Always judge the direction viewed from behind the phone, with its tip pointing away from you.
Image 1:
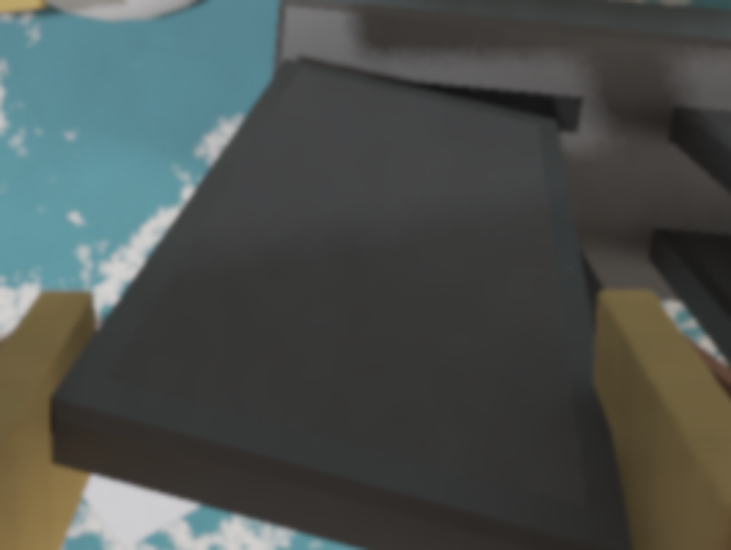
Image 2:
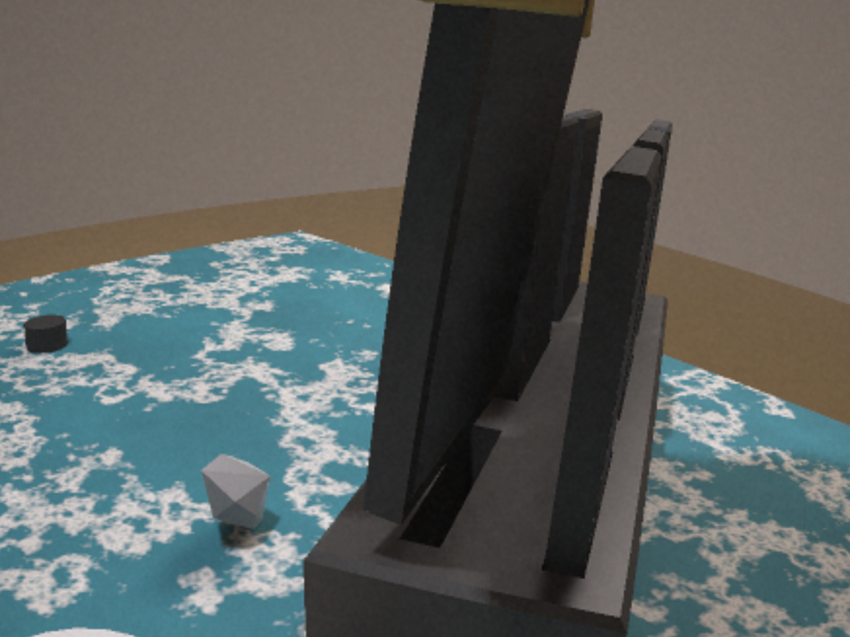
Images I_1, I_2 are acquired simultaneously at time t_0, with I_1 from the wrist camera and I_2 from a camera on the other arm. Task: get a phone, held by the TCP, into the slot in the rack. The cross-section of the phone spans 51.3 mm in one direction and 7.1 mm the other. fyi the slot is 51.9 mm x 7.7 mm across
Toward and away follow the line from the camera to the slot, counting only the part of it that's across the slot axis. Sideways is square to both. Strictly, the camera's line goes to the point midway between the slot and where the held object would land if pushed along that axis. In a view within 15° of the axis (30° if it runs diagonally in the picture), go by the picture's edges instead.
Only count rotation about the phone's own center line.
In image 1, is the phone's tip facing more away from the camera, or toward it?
Away

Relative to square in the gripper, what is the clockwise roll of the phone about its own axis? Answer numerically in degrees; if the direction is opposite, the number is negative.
11

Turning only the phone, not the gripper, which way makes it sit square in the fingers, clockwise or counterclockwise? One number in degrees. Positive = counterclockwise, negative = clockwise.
11

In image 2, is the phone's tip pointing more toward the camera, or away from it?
Away
